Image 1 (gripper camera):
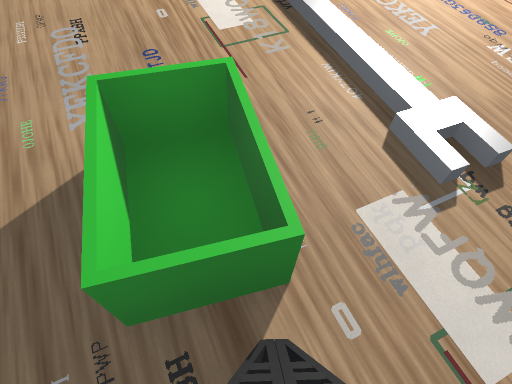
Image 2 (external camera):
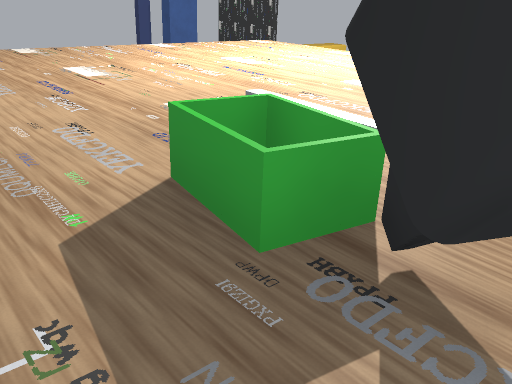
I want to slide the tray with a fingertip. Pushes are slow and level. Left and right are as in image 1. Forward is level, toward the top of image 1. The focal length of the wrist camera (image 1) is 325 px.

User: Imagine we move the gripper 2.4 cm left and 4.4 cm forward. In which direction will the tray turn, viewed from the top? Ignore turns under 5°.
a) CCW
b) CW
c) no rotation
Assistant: c

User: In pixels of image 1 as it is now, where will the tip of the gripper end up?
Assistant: (213, 237)

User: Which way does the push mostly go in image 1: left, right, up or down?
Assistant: up

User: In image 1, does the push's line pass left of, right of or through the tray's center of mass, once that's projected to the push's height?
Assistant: Through it

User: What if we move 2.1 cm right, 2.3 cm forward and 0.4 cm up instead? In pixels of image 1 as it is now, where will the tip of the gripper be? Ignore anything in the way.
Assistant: (331, 287)

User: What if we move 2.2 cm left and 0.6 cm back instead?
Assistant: (207, 379)

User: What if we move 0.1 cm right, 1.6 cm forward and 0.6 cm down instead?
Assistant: (274, 313)

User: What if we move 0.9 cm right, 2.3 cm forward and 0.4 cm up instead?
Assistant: (298, 285)
